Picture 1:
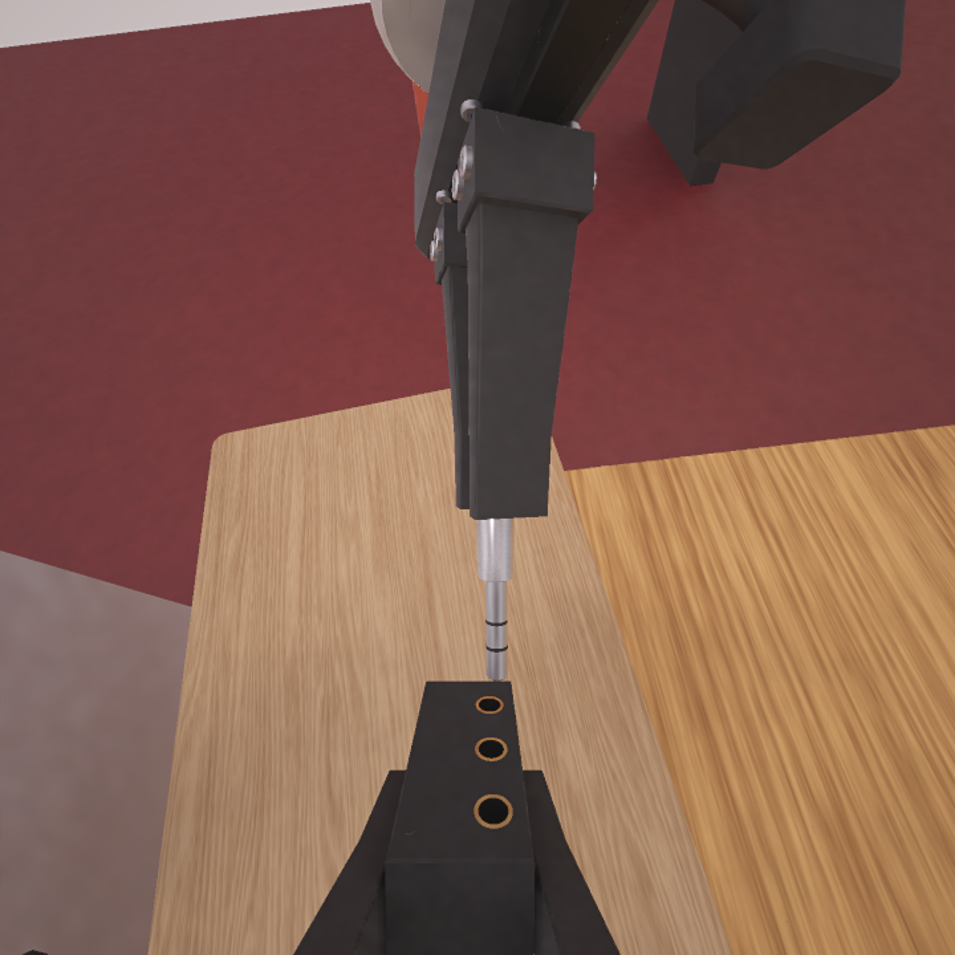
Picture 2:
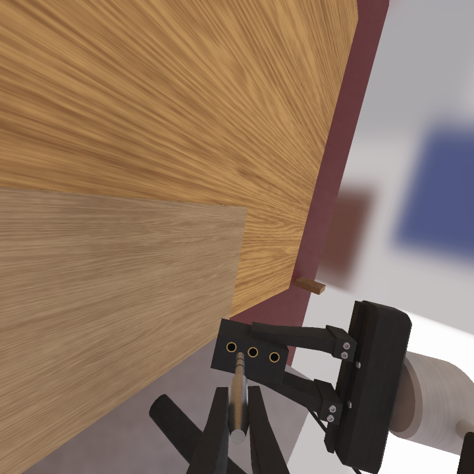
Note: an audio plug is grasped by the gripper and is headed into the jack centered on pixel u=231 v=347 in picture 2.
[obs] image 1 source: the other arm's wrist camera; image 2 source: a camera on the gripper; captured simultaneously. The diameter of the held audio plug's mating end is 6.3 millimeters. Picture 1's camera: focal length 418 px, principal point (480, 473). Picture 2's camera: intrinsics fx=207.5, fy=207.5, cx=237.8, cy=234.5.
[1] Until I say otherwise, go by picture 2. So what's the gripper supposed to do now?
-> Move the audio plug 7.4 mm left and 0.6 mm away from the camera. Then push it straight in.
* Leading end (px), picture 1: (497, 677)
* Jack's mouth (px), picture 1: (489, 704)
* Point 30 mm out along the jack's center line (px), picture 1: (489, 610)
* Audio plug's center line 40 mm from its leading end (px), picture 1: (495, 541)
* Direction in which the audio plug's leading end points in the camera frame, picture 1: [0.01, 1.00, 0.06]
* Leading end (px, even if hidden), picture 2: (240, 355)
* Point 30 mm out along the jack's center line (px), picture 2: (229, 369)
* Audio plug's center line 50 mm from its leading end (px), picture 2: (238, 408)
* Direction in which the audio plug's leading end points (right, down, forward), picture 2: [0.03, 0.01, 1.00]
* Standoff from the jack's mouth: 13.1 mm
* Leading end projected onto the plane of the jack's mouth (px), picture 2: (240, 346)
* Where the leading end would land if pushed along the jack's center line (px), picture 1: (497, 720)

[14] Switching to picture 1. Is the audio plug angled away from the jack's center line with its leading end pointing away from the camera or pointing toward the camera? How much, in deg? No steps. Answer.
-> Toward, 1 deg
